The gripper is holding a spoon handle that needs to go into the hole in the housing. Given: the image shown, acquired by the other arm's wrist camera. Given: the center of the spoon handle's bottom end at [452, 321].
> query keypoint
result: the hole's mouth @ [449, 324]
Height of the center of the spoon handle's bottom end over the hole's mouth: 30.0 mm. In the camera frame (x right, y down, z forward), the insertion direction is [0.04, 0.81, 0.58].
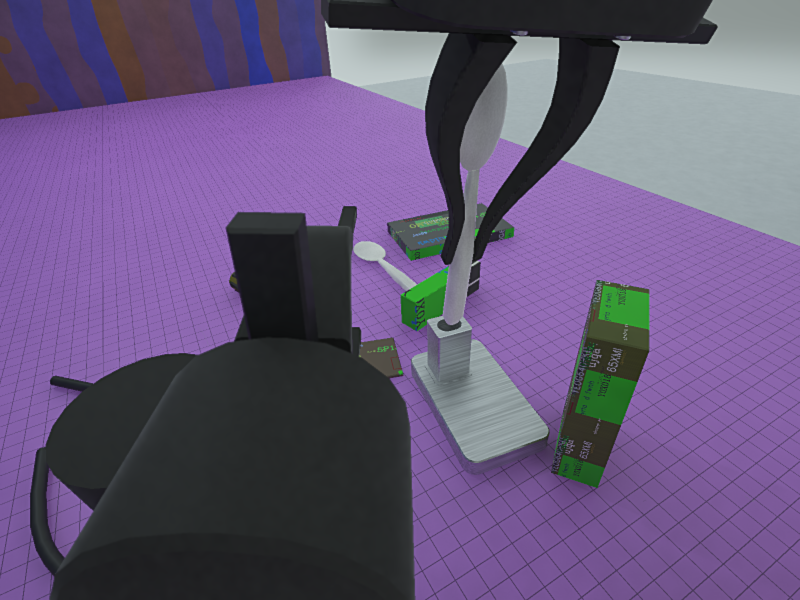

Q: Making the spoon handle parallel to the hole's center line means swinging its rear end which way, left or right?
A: left
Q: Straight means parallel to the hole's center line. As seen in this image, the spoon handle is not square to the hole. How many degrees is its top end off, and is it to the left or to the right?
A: 5 degrees, to the right
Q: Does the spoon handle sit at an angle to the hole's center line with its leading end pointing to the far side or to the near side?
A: near side
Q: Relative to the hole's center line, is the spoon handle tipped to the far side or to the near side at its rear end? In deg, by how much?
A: 3 deg to the far side
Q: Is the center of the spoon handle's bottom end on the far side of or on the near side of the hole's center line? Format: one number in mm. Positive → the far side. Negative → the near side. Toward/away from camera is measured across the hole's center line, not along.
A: -34.9
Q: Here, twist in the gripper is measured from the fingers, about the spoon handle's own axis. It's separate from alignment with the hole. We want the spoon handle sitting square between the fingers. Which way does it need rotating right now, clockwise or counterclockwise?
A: It needs rotating clockwise, by 20°.
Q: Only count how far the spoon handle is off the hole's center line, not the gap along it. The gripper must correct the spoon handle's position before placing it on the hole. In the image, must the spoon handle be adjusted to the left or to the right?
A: To the left
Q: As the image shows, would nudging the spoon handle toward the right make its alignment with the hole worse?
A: Yes
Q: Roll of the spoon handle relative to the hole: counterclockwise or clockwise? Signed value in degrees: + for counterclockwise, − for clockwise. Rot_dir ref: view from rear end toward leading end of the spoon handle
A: 20
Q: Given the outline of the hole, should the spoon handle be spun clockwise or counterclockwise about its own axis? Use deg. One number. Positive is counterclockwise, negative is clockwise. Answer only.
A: -20
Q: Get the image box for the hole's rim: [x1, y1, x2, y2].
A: [436, 317, 461, 331]
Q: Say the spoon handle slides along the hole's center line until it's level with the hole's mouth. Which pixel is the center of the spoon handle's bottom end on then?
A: [450, 365]
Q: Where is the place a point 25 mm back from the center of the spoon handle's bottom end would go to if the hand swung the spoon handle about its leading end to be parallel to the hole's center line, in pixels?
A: [453, 279]
